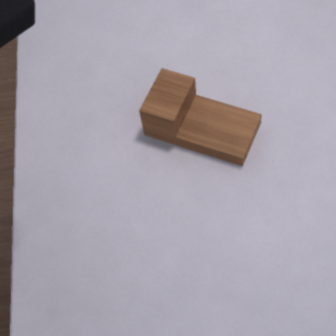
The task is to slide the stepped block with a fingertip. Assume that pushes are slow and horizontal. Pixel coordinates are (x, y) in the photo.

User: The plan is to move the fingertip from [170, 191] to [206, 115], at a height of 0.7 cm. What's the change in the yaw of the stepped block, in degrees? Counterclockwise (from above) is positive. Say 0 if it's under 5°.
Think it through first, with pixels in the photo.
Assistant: In the photo, it goes mostly up.
The center of mass is at [189, 116]. Projected to the push's height, it's at [190, 120].
The push's line passes right of the center of mass.
Pushing up, right of the center of mass, turns it counterclockwise.
Answer: 38
